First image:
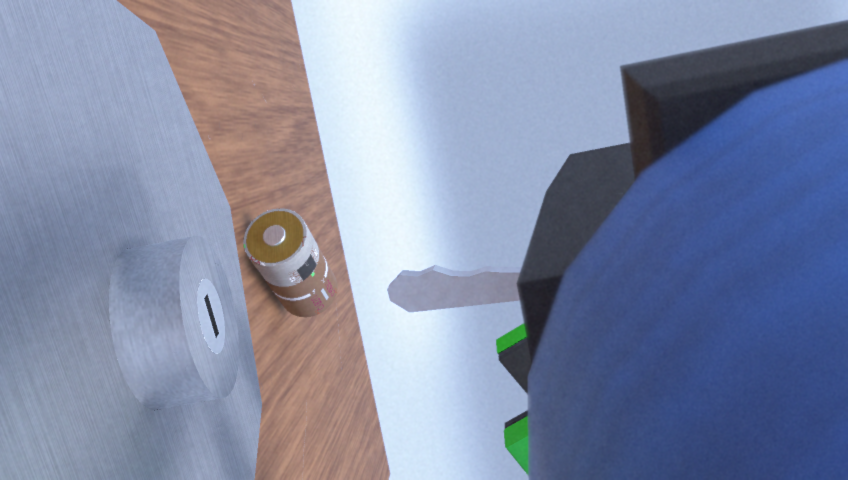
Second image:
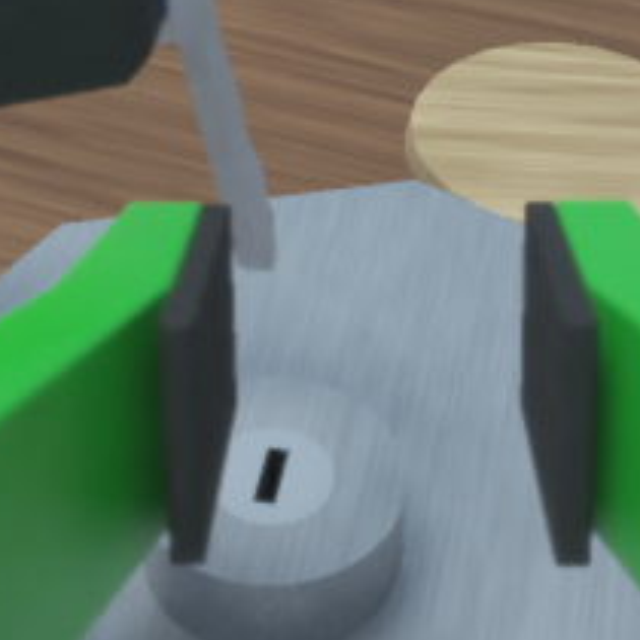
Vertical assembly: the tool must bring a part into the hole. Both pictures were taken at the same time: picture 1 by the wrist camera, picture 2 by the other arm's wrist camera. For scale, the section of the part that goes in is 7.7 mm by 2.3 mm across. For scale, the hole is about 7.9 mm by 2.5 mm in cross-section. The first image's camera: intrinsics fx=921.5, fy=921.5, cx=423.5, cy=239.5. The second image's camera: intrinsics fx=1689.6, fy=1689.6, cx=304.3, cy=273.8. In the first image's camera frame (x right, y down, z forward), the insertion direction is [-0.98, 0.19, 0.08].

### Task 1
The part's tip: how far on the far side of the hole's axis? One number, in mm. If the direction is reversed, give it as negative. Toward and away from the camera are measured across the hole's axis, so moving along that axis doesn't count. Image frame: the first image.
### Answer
0.5
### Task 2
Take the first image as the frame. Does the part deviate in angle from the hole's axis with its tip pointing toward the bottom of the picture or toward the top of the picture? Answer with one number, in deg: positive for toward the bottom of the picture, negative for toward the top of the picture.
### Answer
-4
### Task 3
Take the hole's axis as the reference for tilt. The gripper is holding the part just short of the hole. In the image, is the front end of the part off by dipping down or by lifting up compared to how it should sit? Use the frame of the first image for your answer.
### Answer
up
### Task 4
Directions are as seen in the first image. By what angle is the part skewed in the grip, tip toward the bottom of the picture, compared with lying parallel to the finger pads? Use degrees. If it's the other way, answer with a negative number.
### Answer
1
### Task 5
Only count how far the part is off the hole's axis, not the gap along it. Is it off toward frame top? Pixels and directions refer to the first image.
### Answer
No
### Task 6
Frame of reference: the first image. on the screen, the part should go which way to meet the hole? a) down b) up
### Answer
b
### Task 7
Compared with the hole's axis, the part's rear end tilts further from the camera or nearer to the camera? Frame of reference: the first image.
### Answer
nearer
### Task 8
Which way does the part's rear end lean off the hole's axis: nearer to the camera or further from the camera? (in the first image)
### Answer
nearer
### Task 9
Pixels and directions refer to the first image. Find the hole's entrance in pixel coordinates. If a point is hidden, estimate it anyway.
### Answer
(211, 316)
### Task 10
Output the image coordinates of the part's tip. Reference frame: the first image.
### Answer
(389, 292)
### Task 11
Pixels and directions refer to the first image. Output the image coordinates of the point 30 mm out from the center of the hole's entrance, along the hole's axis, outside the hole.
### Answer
(374, 285)
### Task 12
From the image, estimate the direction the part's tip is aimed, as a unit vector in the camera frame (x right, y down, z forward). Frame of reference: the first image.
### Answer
[-0.96, 0.13, 0.26]
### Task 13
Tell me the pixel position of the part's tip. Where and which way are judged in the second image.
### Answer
(262, 263)
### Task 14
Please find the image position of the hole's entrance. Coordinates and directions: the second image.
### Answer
(271, 475)
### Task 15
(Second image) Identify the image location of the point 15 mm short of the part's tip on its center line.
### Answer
(229, 136)
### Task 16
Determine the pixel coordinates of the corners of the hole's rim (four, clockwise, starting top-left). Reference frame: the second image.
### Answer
(268, 447), (289, 450), (274, 505), (252, 501)
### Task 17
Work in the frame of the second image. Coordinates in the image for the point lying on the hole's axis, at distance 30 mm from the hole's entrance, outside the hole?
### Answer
(267, 270)
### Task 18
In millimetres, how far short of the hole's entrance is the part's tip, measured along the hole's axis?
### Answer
32.4 mm
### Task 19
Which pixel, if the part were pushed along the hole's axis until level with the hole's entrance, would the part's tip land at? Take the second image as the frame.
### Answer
(267, 487)
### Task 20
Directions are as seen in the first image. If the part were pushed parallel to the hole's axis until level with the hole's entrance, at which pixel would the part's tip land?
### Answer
(213, 325)
